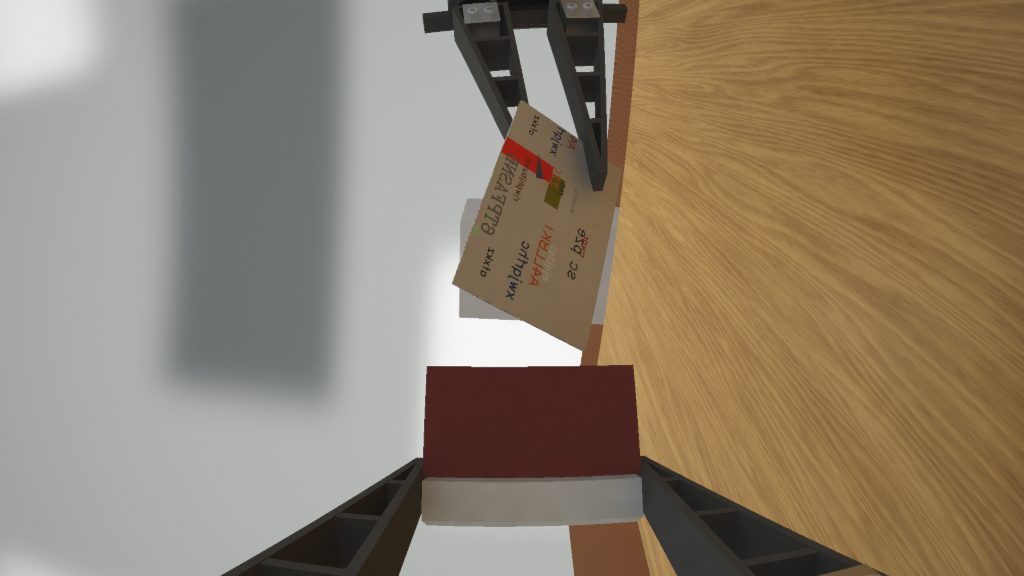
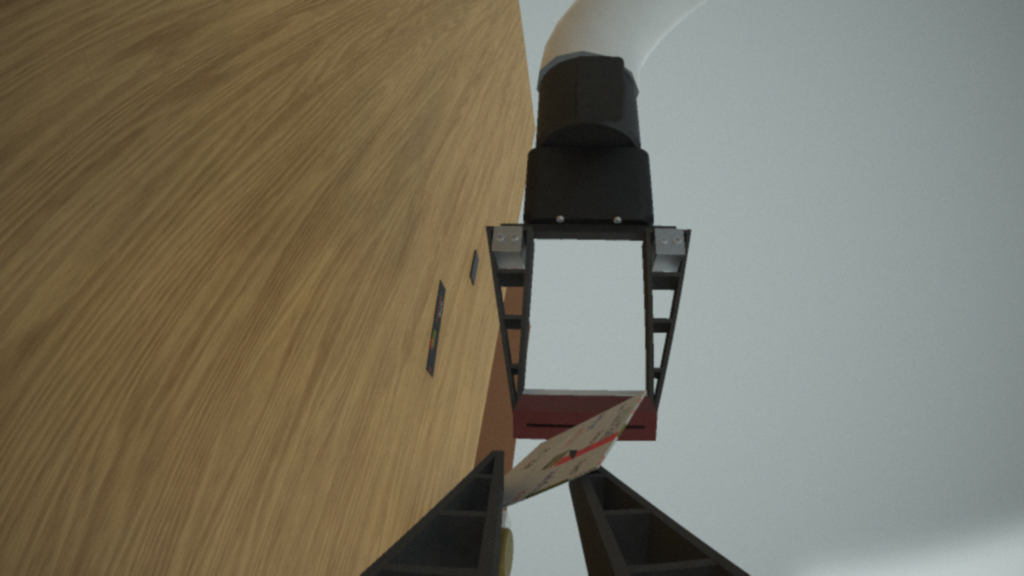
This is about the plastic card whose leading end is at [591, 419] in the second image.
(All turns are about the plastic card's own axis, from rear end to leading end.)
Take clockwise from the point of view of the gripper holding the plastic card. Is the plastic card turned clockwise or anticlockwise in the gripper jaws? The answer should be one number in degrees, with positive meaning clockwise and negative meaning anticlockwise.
-32
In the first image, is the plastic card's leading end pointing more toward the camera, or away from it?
Toward
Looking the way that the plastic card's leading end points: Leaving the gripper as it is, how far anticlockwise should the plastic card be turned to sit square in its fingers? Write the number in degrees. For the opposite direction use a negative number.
-32
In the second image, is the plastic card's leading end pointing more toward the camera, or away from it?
Away
